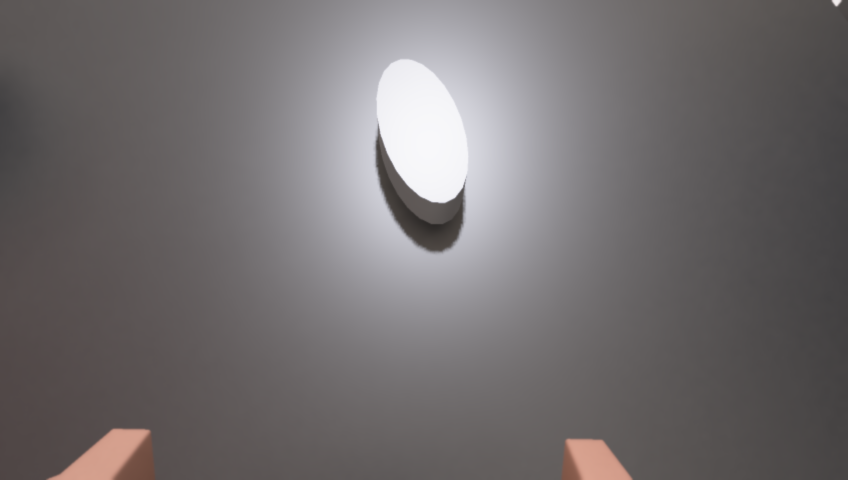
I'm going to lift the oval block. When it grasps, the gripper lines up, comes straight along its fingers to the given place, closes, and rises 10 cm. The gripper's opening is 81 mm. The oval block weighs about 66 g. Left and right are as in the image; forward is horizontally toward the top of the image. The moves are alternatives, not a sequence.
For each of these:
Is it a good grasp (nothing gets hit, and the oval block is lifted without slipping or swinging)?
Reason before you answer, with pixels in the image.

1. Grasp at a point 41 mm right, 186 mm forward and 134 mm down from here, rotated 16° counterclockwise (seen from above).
Open fingertips: (397, 141) and (539, 113)
Their height above the table: 13 mm
Way in: a finger hits the oval block at (393, 164).
Answer: No

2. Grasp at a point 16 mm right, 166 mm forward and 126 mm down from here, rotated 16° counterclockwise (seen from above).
Open fingertips: (345, 164) and (497, 134)
Their height above the table: 21 mm
Way in: clear.
The fingers overlap it by 11 mm from their tips.
Width at the pads: 41 mm
Once gripped, the pads press on it about 5° from head-on.
Weight: about 66 g
Center of mass: (420, 139)
The pads can hold that.
Answer: Yes

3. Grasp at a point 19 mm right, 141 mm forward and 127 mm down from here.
Open fingertips: (348, 189) and (509, 194)
Their height above the table: 20 mm
Way in: clear.
The fingers overlap it by 7 mm from their tips.
They meet a corner or a slope.
That's too steep for friction to hold.
Answer: No

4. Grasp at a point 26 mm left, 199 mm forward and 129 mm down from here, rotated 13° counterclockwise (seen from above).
Open fingertips: (272, 111) and (419, 89)
Their height above the table: 18 mm
Way in: a finger hits the oval block at (438, 104).
Answer: No

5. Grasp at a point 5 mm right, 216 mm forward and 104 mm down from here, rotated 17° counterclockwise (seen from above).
Open fingertips: (327, 60) and (477, 30)
Their height above the table: 43 mm
Way in: clear.
Between the pads: nothing. They close 18 mm short of it.
Answer: No

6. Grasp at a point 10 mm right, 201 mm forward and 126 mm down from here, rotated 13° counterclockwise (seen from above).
Open fingertips: (339, 106) and (484, 84)
Their height above the table: 21 mm
Way in: clear.
The fingers overlap it by 11 mm from their tips.
Width at the pads: 41 mm
Once gripped, the pads press on it about 5° from head-on.
Weight: about 66 g
Center of mass: (420, 139)
The pads can hold that.
Answer: Yes
